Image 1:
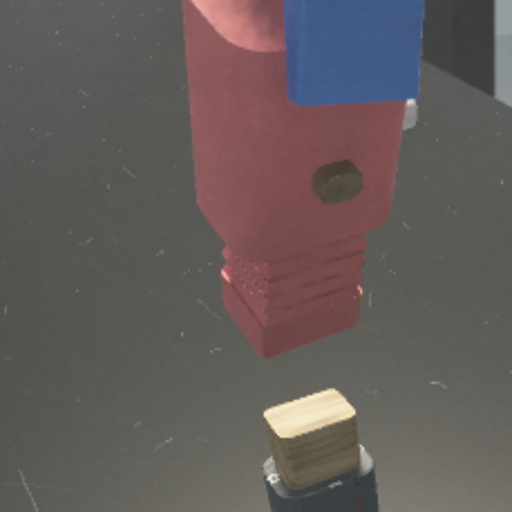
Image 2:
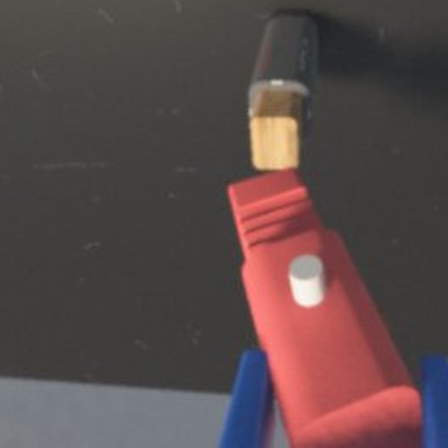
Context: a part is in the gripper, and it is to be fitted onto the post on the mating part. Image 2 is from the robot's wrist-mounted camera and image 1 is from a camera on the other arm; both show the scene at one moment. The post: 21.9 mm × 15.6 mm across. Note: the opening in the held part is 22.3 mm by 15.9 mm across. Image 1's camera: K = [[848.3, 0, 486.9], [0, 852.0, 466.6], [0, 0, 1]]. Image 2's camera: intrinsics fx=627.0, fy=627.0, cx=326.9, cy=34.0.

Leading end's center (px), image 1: (291, 314)
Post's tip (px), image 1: (309, 413)
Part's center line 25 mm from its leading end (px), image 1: (294, 235)
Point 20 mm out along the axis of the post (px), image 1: (298, 348)
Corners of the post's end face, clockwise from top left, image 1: (260, 411), (335, 387), (358, 414), (281, 440)
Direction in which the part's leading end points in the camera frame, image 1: [-0.21, 0.56, 0.80]
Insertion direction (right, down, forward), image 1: [0.01, 0.78, 0.62]
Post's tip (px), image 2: (274, 144)
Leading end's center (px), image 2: (269, 209)
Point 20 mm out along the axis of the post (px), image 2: (267, 182)
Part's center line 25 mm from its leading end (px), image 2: (291, 268)
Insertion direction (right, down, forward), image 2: [0.04, -0.46, 0.89]
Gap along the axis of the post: 31.1 mm
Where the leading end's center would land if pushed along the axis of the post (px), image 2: (280, 146)
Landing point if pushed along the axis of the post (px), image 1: (308, 417)
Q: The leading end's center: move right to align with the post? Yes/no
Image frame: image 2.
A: No
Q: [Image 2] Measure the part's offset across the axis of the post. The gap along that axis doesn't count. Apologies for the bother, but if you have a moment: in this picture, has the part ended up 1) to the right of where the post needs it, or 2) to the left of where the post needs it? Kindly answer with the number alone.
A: 1
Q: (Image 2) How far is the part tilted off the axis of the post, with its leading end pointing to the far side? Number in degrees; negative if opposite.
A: 6
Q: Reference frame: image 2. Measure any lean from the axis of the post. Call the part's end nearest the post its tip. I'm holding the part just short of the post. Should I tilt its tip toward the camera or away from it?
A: Toward the camera.
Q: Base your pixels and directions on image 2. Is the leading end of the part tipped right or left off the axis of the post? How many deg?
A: 20° left
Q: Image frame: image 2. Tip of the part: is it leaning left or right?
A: Left.
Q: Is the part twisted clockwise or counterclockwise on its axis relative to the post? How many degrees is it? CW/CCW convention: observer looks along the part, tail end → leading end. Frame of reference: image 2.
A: 7° counterclockwise
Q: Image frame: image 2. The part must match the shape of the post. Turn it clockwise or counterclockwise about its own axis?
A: Clockwise
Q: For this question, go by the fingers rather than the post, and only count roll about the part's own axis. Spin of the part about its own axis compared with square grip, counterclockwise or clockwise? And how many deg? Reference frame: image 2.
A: 7° counterclockwise
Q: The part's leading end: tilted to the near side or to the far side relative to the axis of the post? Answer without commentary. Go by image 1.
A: Far side
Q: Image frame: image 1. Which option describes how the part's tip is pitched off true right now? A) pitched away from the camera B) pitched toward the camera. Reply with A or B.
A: A
